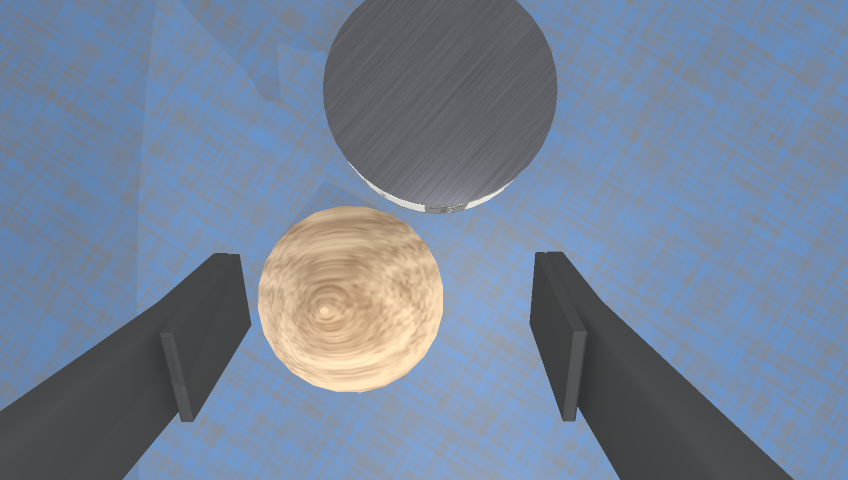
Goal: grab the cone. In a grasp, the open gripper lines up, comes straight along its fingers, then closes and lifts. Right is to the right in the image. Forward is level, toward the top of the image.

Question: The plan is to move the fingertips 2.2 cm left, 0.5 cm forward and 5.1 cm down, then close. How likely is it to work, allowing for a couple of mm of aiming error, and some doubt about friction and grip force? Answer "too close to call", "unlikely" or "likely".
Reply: unlikely

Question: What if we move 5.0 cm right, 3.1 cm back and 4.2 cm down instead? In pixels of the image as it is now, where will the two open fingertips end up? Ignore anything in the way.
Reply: [446, 379] and [661, 379]

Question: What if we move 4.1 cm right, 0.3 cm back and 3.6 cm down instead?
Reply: [419, 293] and [641, 292]
